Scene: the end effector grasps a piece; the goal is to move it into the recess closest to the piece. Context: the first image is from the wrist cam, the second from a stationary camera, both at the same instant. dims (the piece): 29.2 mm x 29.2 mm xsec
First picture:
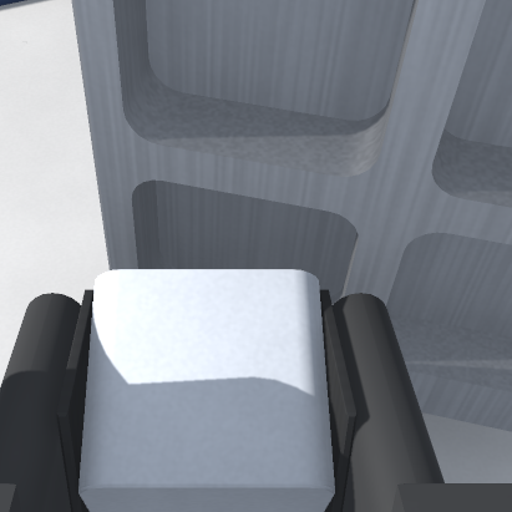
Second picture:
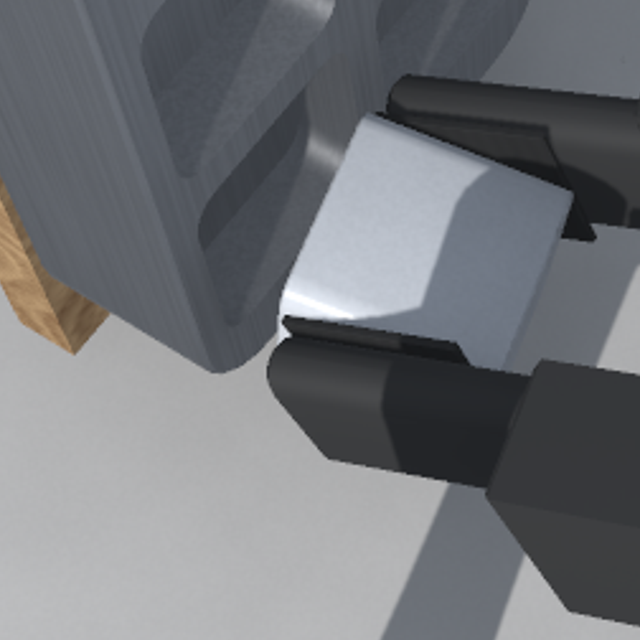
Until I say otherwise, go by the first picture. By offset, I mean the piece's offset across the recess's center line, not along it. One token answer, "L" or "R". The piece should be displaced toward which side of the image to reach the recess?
R
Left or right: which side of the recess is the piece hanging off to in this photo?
left
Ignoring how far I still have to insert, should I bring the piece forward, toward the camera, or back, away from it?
I should bring it forward.
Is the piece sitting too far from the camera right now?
Yes
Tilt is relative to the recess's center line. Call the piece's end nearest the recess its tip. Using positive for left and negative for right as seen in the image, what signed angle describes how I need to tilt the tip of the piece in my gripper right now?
-15°
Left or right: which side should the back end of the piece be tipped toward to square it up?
Left
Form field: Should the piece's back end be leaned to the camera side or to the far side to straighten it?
The back end should be leaned 7° to the camera side.
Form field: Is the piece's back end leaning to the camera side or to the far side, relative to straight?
The back end leans 7° to the far side.
